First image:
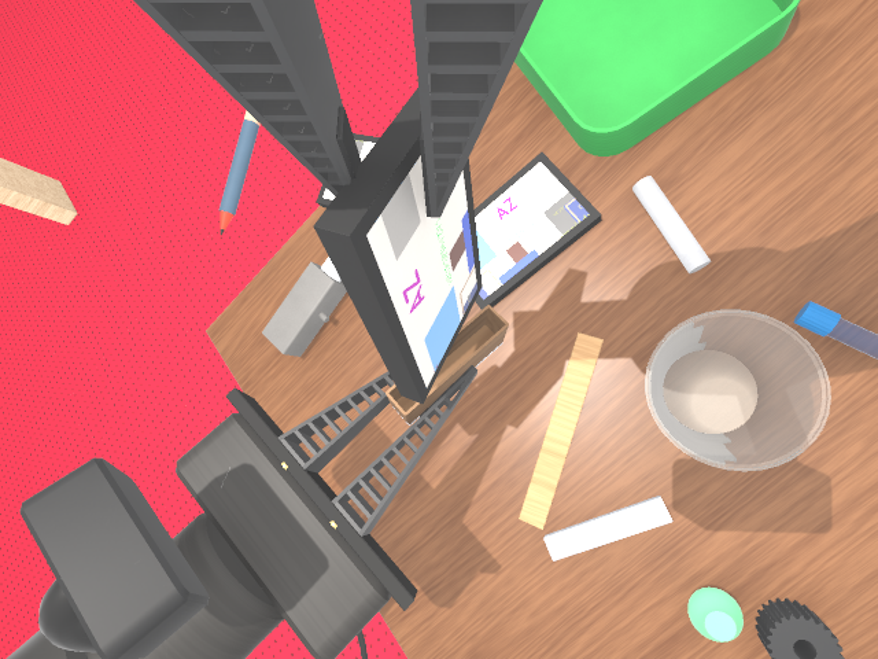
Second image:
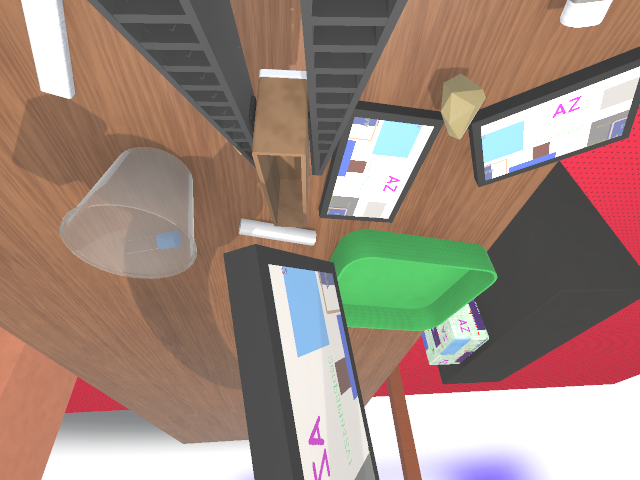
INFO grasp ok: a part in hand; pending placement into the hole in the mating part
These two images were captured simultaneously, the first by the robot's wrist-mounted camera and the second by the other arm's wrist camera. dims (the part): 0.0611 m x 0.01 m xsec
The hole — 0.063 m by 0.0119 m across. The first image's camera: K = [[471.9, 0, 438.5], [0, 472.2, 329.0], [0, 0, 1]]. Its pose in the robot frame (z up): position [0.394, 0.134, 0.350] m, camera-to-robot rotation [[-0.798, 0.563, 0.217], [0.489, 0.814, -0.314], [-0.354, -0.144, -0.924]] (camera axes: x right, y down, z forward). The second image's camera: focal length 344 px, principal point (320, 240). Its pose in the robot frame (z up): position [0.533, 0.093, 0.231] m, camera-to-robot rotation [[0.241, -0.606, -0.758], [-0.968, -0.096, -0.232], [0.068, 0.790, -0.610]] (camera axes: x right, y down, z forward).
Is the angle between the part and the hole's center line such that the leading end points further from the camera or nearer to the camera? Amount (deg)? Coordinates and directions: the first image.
11.1 degrees nearer
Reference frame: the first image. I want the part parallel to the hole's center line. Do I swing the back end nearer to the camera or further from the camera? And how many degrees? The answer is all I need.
11.1 degrees nearer
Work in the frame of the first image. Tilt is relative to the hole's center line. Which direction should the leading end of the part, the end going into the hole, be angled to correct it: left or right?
left
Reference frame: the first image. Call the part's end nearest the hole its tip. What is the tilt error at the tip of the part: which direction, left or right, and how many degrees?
Right, 7.5°
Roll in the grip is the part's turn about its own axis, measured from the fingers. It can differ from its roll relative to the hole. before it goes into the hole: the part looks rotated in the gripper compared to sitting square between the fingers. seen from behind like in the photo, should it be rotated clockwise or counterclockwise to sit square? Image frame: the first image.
counterclockwise
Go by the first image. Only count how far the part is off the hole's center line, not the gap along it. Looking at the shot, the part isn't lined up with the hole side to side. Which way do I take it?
Right
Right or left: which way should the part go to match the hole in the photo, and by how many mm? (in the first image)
Right, 2.1 mm
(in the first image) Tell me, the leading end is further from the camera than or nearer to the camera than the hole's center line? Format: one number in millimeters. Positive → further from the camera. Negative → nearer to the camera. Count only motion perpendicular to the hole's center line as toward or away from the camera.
+2.1
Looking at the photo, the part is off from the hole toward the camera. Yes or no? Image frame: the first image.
No
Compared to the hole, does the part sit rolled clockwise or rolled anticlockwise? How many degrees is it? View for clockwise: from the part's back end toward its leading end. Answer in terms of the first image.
24.0 degrees anticlockwise
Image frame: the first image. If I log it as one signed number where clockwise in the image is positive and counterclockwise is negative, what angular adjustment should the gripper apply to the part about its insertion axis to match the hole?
24.0°
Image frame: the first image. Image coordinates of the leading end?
(444, 337)
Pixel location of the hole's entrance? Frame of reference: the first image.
(448, 357)
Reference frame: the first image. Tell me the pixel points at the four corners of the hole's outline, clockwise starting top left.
(388, 393), (488, 307), (505, 324), (405, 412)
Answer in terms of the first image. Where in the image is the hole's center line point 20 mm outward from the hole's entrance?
(448, 344)
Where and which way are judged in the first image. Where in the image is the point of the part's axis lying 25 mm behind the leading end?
(435, 304)
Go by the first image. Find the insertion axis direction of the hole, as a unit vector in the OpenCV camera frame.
[0.01, 0.35, 0.94]
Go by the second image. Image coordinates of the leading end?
(290, 259)
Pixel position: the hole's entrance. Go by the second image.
(286, 199)
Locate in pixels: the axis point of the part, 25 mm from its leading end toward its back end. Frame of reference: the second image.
(304, 333)
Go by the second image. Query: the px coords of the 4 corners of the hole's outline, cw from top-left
(256, 154), (300, 156), (303, 226), (277, 225)
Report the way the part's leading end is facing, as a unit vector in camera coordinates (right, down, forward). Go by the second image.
[-0.20, -0.96, 0.22]
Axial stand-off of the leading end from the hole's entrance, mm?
21.7 mm
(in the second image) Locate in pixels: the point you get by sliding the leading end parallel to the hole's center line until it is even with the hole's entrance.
(294, 199)
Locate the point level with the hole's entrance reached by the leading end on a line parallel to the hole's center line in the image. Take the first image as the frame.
(444, 353)
